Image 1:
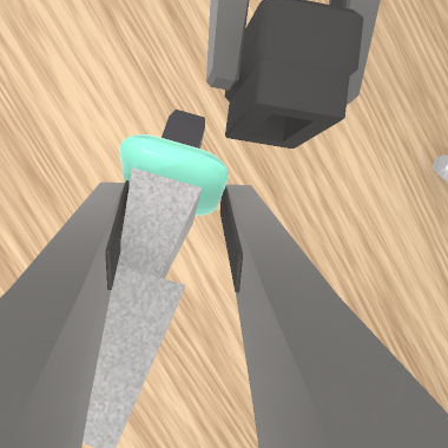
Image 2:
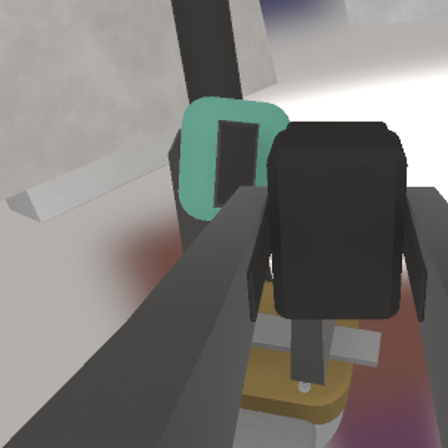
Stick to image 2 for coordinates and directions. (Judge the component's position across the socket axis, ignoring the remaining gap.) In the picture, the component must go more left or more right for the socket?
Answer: More right
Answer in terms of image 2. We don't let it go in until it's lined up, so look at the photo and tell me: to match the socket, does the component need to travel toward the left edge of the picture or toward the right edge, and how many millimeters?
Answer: Toward the right edge, 21.4 mm
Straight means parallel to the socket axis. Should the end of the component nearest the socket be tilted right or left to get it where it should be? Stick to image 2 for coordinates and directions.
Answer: left
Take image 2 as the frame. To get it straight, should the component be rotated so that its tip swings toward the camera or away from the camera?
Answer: Away from the camera
